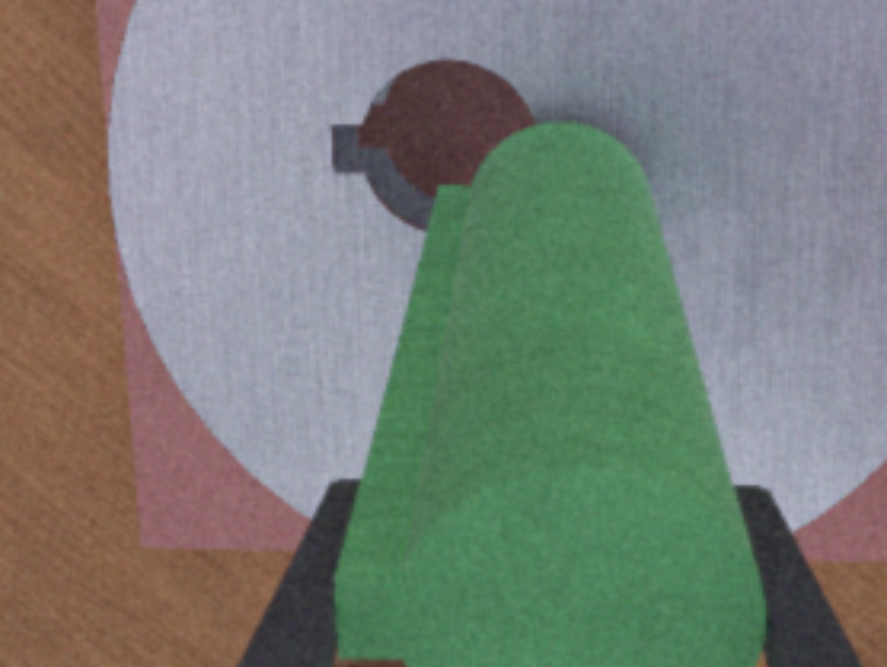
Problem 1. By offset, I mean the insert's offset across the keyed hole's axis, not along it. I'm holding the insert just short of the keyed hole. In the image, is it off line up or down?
down

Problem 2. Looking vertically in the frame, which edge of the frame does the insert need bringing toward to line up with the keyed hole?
The top edge

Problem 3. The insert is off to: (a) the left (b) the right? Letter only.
b

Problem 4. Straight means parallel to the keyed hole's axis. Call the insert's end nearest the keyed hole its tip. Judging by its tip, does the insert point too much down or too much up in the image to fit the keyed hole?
up

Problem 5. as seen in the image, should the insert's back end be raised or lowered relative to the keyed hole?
it should be raised.

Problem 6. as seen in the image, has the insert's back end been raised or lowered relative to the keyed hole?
it's been lowered.
